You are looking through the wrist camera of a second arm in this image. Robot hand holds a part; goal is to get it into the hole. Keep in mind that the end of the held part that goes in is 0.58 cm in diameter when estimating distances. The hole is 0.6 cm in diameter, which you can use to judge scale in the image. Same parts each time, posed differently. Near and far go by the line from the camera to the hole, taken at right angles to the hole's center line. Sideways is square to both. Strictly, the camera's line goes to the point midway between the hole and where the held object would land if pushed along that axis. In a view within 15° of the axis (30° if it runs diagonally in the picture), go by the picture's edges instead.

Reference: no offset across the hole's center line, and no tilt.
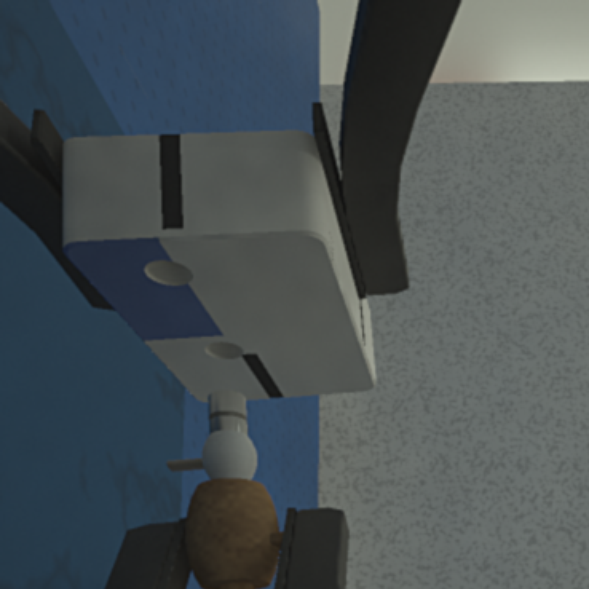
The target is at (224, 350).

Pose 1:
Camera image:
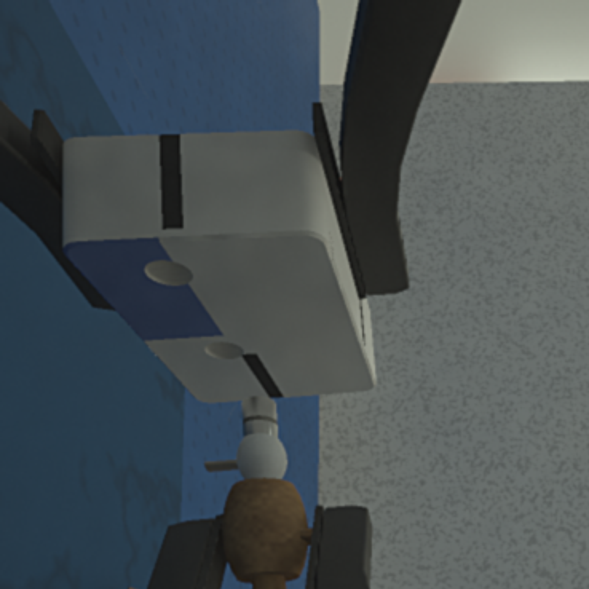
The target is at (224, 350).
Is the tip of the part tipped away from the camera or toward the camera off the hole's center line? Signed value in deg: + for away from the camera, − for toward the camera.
0

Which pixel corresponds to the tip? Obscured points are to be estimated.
(258, 402)

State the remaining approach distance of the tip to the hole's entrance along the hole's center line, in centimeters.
0.6 cm

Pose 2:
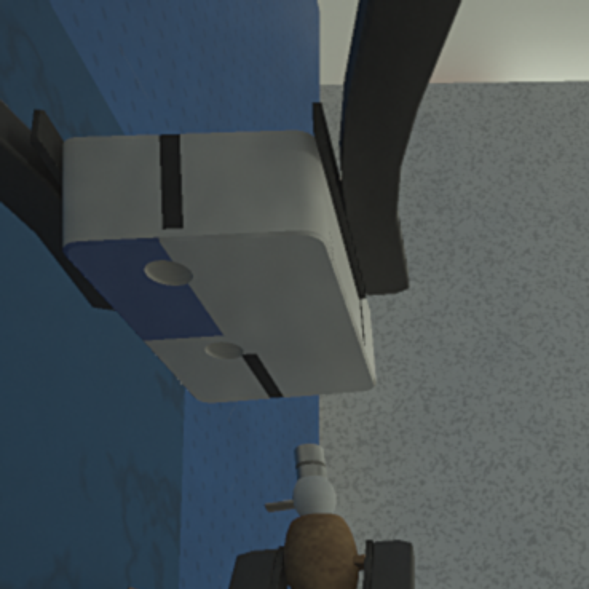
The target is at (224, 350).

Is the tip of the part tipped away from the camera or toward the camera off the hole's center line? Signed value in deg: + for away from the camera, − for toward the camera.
5

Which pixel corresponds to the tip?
(308, 449)

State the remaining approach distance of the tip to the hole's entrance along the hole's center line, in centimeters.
0.8 cm

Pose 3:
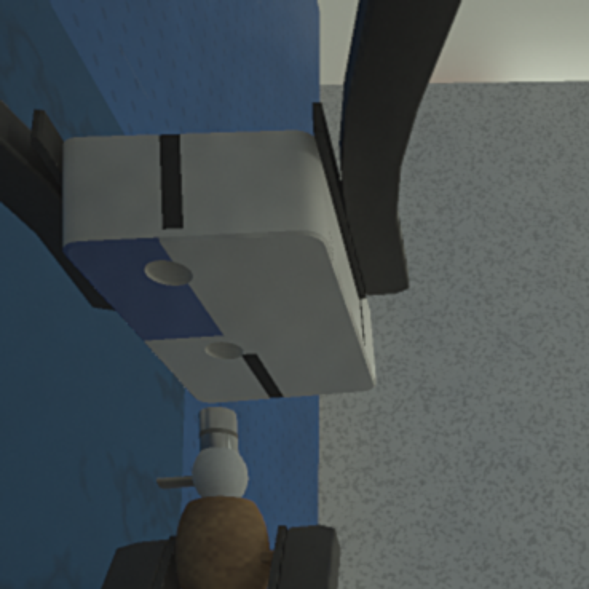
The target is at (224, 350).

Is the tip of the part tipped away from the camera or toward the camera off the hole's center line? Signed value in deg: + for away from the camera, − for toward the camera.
0

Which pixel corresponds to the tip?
(217, 413)

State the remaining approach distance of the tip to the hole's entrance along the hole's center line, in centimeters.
1.1 cm

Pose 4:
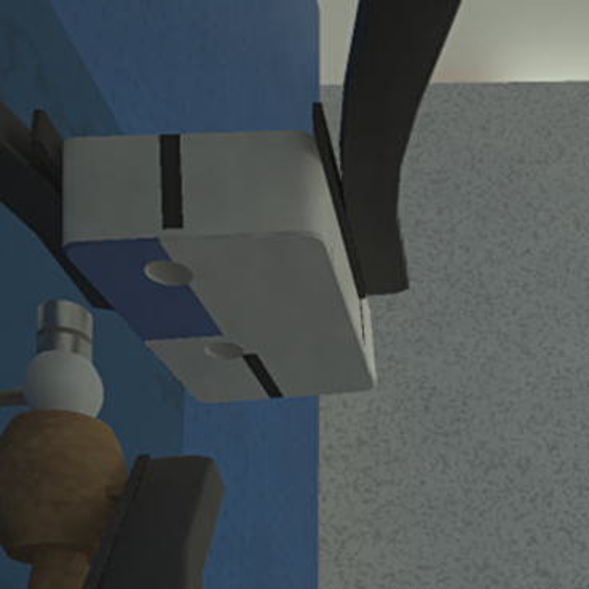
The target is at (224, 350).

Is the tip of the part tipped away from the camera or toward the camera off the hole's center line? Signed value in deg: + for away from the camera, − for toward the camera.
2

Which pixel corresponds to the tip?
(65, 312)

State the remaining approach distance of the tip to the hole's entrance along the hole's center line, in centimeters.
1.0 cm

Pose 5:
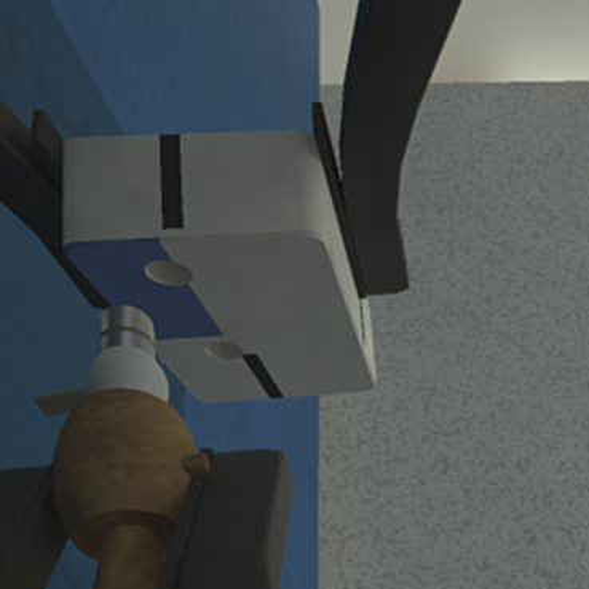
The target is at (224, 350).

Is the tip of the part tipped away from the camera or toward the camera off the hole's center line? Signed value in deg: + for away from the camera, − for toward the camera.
20

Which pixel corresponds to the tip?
(126, 323)

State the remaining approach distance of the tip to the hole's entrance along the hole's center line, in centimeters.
1.4 cm

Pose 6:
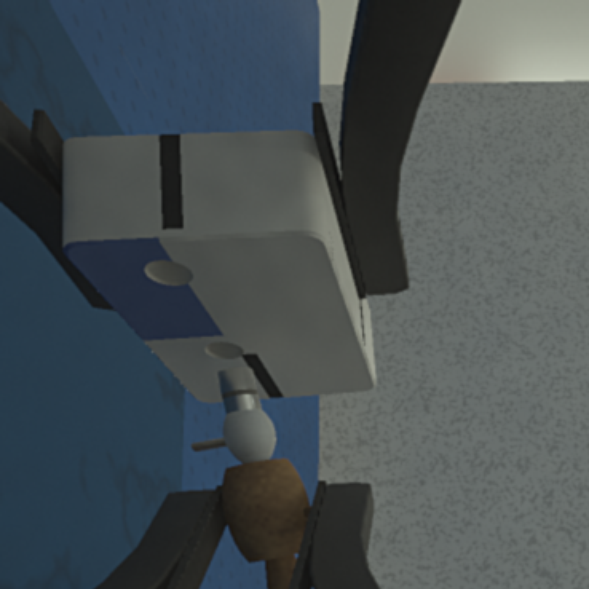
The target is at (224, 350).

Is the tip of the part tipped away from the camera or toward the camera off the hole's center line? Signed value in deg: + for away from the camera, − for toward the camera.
-15

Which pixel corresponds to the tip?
(234, 371)

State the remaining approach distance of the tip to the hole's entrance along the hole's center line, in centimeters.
0.3 cm

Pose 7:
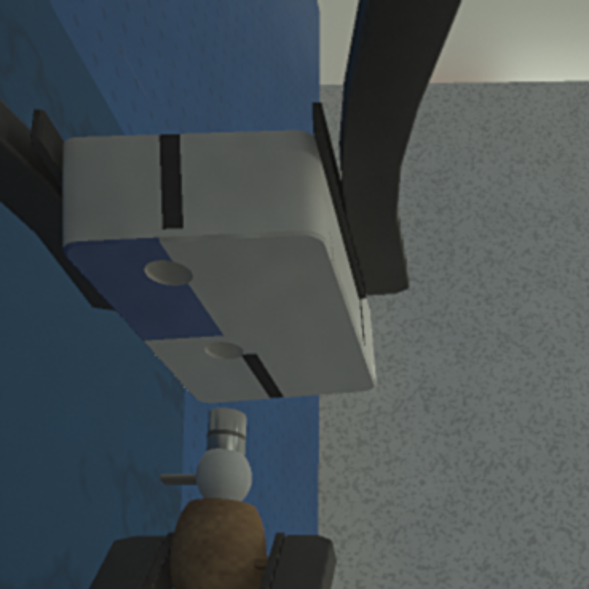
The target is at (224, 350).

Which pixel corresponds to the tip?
(227, 414)

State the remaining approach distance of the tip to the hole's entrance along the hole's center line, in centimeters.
1.2 cm
